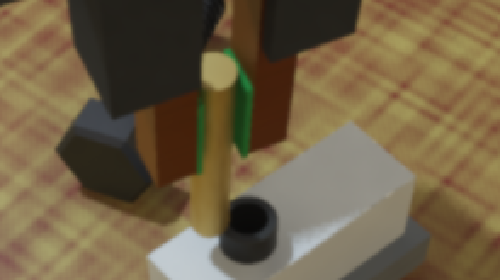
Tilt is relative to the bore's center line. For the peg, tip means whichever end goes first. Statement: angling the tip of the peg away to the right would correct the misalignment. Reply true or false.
true
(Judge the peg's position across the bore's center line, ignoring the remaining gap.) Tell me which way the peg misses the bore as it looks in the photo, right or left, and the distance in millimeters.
Left, 10.6 millimeters
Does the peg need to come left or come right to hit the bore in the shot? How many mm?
Right, 10.6 mm
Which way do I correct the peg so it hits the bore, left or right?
right
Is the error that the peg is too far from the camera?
No
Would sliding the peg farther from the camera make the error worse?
No
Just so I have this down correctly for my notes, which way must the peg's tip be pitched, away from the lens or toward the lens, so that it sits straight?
Toward
